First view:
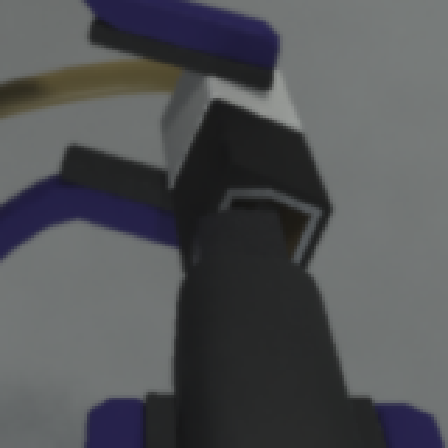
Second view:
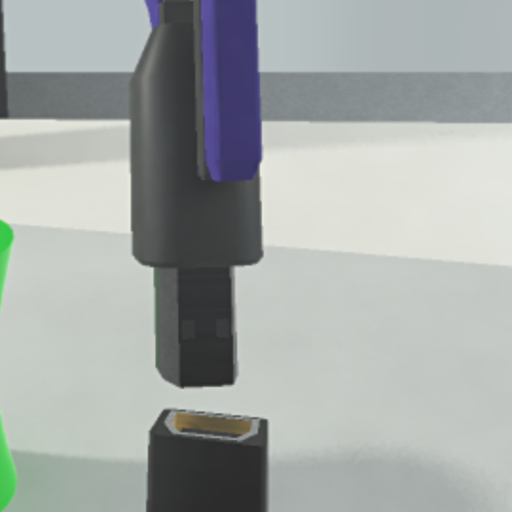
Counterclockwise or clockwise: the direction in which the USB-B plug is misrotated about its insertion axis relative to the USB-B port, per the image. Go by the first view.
counterclockwise

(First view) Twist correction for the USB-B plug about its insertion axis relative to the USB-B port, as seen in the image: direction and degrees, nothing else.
clockwise 19.2°

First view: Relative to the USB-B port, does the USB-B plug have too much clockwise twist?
No.

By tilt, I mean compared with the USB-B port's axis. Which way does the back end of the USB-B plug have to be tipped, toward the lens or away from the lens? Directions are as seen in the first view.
Away from the lens

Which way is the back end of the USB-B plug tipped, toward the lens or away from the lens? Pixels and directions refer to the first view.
Toward the lens

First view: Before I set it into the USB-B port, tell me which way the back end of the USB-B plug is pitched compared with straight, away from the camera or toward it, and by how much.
Toward the camera by 4.9°

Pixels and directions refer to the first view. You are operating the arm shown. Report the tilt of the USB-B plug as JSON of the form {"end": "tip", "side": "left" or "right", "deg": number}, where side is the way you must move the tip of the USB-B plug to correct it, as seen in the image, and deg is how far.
{"end": "tip", "side": "left", "deg": 2.3}

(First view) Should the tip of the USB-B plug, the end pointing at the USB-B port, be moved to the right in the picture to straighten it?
No

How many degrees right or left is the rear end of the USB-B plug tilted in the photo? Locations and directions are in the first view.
2.3° left.

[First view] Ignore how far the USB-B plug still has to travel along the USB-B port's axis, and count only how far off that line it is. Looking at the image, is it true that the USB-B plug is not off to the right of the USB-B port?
Yes

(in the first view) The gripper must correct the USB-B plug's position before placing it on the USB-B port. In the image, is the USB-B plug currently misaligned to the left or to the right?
To the left

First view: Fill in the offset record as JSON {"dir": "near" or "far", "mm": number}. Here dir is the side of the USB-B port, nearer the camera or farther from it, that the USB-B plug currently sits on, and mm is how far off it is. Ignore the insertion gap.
{"dir": "near", "mm": 3.1}

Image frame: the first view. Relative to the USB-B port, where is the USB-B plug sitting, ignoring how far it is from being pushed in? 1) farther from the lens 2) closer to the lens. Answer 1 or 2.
2

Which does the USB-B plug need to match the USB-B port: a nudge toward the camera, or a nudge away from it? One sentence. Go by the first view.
It needs a nudge away from the camera.
